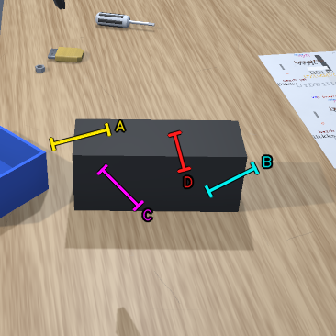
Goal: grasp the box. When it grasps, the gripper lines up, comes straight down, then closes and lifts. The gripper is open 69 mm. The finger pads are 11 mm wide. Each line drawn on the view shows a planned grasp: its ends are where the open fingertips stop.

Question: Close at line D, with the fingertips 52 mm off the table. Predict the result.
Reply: A finger hits the box on the way in.
